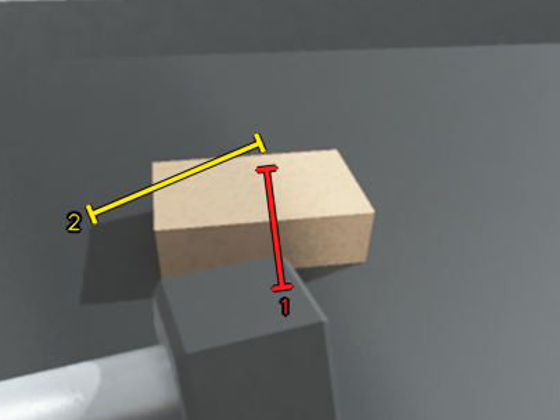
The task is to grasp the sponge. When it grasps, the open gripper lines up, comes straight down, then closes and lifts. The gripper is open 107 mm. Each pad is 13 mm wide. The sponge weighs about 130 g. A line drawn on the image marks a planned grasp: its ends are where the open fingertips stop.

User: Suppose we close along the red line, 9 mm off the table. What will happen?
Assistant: It's held firmly, and lifts cleanly.
